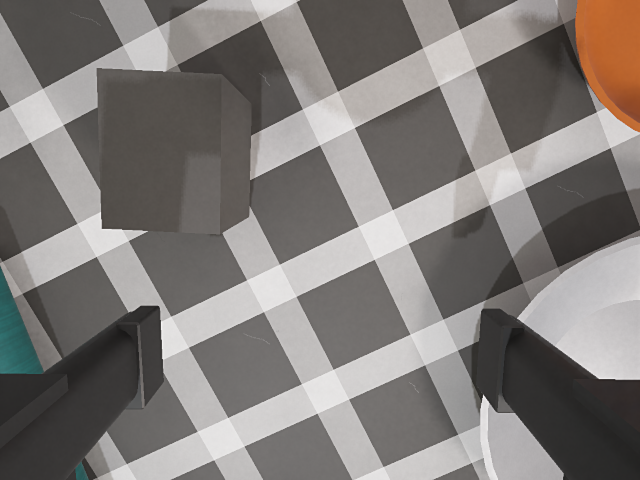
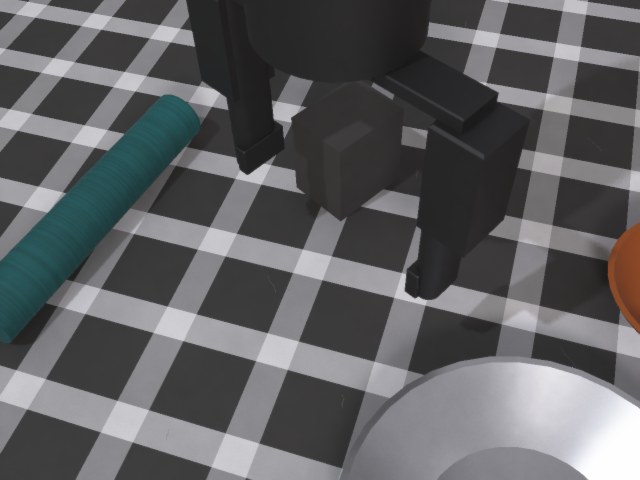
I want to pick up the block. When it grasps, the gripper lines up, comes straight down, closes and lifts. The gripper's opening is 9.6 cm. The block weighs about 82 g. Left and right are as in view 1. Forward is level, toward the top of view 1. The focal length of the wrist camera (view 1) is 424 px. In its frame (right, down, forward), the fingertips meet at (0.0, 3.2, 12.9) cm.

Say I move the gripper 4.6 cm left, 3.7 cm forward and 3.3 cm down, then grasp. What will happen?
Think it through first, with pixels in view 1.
Open fingertips: (65, 213) and (325, 215)
Their height above the table: 2.6 cm
Way in: clear.
The fingers overlap it by 2.7 cm from their tips.
Width at the pads: 3.6 cm
Once gripped, the pads press on it head-on.
Weight: about 82 g
Center of mass: (187, 157), 2.0 cm horizontally from the middle of where it's gripped
The pads can hold that.
Answer: It's held firmly, and lifts cleanly.
